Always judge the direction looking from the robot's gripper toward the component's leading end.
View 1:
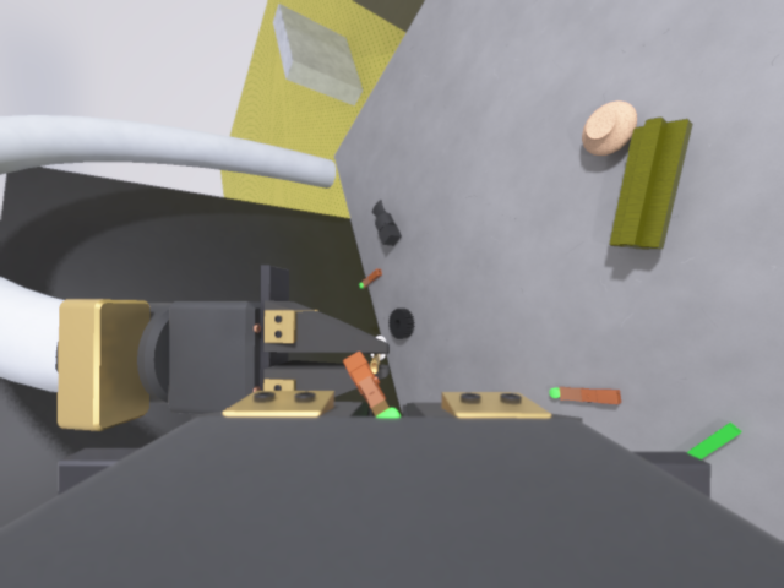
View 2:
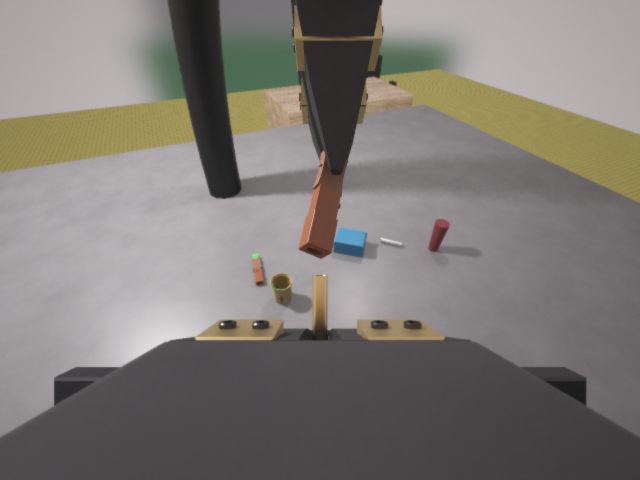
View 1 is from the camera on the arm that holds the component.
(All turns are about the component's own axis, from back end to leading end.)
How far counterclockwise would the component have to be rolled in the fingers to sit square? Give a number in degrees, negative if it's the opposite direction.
-27
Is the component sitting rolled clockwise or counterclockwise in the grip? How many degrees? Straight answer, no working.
Counterclockwise, 27°
